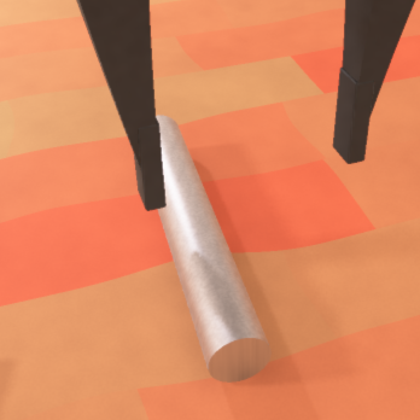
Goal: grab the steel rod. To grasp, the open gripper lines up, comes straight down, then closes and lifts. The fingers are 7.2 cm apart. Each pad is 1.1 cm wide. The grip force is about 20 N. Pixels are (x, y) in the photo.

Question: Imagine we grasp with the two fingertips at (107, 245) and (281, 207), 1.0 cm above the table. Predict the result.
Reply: It's held firmly, and lifts cleanly.
